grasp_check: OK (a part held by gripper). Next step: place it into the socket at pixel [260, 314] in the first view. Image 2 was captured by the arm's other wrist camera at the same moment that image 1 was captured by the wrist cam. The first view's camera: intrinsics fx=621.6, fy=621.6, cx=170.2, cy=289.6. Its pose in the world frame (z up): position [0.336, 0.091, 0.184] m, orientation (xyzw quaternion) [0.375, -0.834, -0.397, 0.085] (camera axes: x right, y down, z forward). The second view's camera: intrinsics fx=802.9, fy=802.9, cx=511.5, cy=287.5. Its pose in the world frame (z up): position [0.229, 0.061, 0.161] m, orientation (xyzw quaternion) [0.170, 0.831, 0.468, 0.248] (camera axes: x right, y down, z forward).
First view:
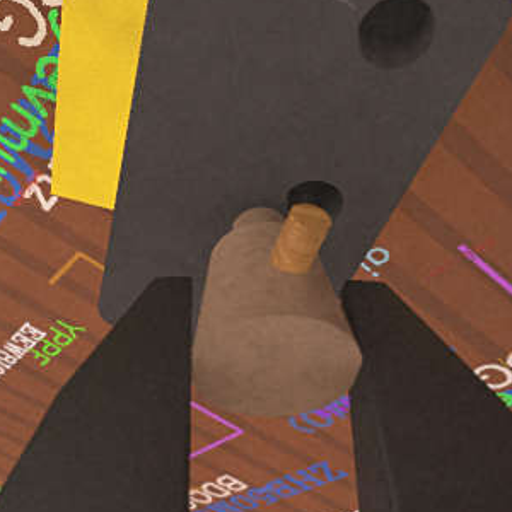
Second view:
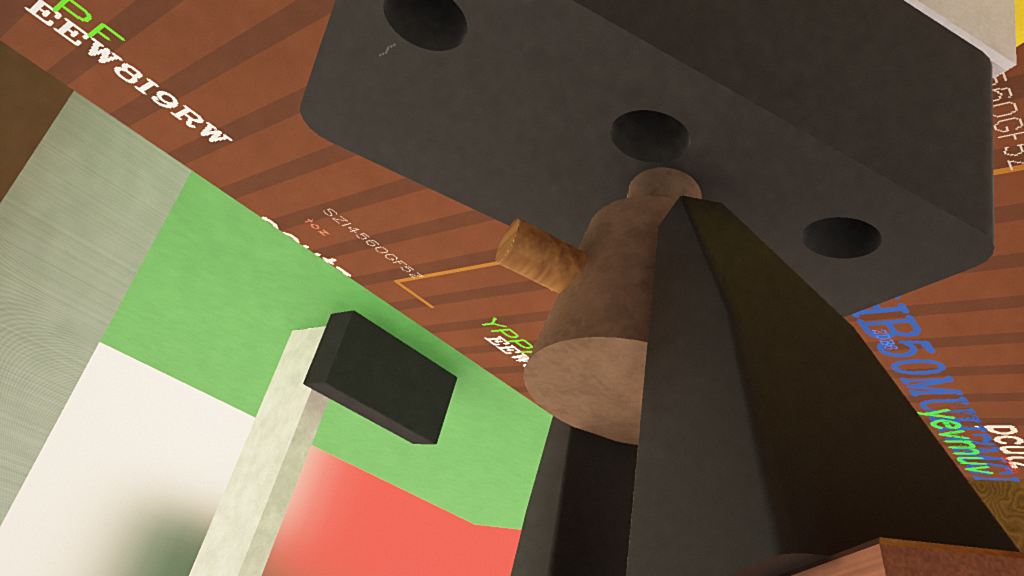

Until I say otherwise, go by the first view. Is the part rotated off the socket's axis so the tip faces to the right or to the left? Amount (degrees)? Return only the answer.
7.3° left
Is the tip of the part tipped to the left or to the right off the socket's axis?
left
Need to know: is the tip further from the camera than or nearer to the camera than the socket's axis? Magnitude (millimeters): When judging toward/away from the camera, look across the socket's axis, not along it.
26.6 mm nearer
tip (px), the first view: (259, 227)
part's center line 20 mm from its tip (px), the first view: (267, 303)
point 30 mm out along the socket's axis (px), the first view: (251, 431)
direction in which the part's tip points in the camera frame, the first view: [0.03, -0.73, 0.69]
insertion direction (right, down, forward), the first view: [0.16, -0.73, 0.67]
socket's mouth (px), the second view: (840, 238)
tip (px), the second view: (665, 191)
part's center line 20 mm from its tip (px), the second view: (645, 302)
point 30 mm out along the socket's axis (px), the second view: (823, 431)
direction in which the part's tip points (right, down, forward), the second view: [0.23, -0.80, 0.55]
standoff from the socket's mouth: 0.7 mm
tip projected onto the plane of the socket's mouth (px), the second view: (665, 187)
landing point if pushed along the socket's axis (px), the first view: (259, 225)
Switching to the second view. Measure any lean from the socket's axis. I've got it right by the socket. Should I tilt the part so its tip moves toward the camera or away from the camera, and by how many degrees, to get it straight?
Tip toward the camera, 6.9°
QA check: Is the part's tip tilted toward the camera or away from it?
The tip is tilted 6.9° away from the camera.
